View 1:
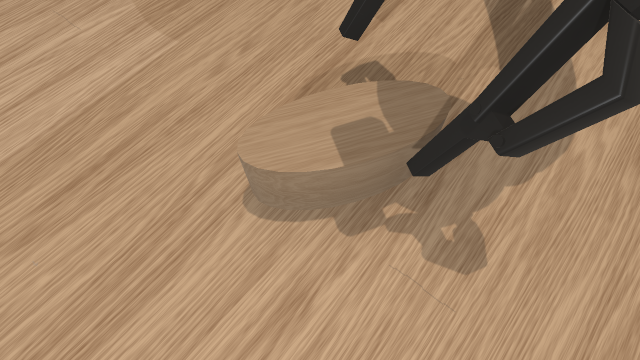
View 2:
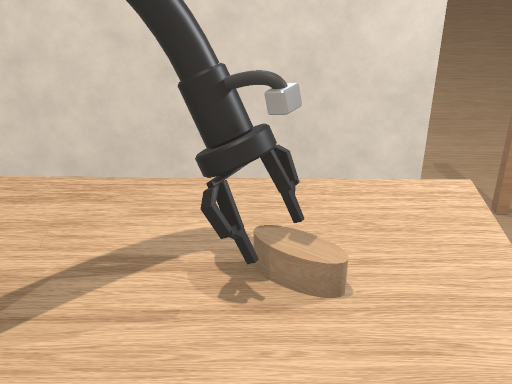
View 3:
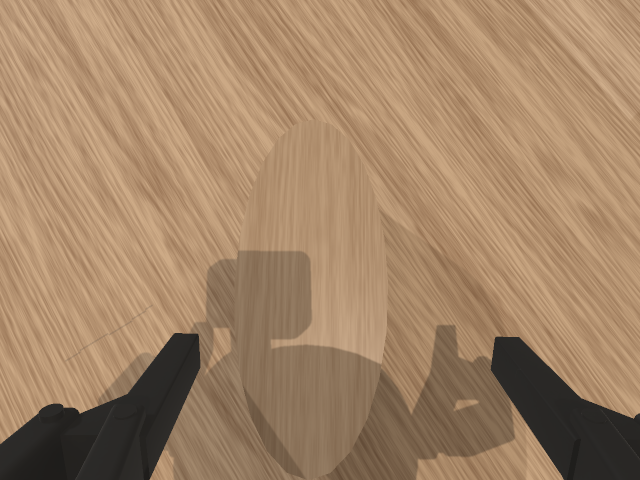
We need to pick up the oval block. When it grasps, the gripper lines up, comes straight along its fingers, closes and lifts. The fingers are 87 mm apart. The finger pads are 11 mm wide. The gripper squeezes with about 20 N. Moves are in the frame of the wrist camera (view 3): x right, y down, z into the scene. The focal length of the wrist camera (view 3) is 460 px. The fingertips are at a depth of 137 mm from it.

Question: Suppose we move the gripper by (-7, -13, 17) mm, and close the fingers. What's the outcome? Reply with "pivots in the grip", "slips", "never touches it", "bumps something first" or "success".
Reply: success

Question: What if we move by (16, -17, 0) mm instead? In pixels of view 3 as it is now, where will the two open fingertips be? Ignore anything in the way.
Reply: (253, 292) and (546, 295)

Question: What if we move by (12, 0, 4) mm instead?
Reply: (242, 347) and (527, 350)
